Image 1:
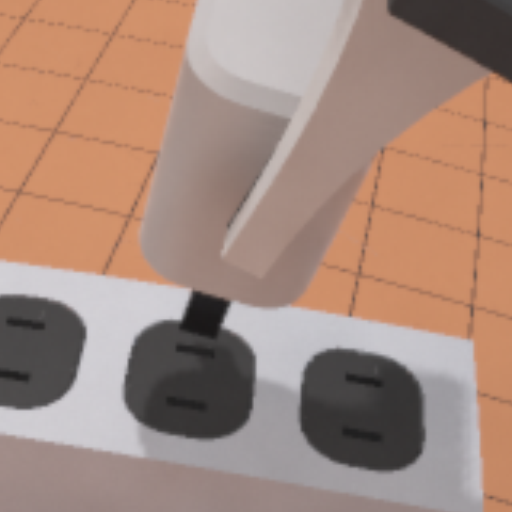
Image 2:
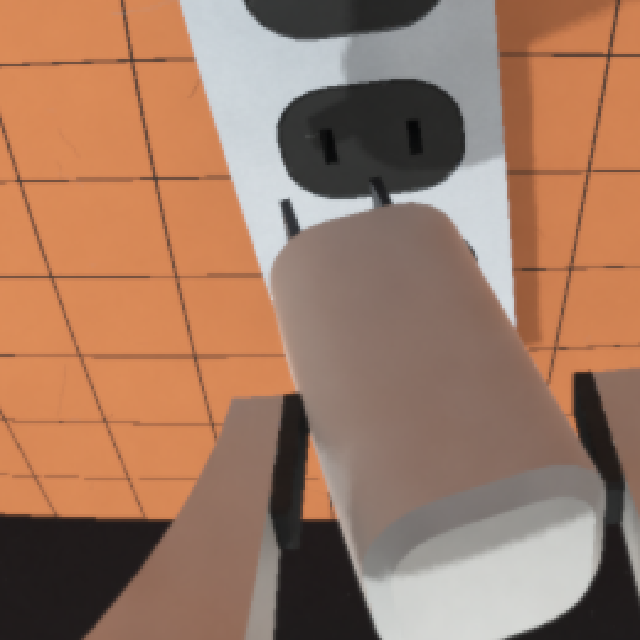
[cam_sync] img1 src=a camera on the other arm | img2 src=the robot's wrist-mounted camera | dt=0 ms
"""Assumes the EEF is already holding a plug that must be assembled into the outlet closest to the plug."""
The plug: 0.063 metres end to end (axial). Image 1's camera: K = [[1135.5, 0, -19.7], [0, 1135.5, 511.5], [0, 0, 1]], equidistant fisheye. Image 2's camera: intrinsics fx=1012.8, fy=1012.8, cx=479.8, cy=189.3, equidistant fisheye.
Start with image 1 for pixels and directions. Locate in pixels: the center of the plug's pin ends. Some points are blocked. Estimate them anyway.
(205,300)

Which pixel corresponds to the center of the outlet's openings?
(190,376)

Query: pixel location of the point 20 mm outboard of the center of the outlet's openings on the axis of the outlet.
(204,290)

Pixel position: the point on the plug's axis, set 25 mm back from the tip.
(237,215)

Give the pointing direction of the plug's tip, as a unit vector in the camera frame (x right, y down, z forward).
[-0.02, 0.34, 0.94]

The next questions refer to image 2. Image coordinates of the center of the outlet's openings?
(371,142)

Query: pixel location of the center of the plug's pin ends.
(332,205)

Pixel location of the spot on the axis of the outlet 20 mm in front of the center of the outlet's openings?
(373,240)

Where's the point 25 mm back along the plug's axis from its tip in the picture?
(381,323)

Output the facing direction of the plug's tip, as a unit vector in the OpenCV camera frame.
[-0.35, -0.55, 0.76]

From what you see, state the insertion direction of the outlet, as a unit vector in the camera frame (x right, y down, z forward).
[-0.09, -0.69, 0.72]

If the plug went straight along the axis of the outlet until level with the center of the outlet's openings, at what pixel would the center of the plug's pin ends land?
(333,144)

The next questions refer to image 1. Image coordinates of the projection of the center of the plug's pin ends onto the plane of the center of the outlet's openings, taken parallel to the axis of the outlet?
(196,353)

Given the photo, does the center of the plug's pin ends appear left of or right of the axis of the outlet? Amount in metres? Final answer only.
0.000 m

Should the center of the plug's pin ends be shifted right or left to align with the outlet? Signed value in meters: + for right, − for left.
0.000

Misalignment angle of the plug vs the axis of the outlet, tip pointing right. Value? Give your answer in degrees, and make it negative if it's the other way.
-6.5

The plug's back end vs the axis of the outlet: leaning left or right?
right

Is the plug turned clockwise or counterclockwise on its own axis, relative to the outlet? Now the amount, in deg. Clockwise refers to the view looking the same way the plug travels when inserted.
clockwise, 3.0°

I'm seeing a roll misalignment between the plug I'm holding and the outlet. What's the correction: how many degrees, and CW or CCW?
3.0° CCW

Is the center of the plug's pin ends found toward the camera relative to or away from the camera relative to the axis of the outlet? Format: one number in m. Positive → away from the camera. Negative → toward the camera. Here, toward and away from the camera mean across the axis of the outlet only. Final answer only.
+0.006

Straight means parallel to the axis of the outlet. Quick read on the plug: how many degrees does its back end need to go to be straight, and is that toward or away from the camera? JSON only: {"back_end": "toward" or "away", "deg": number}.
{"back_end": "away", "deg": 15.6}

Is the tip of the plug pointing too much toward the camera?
No
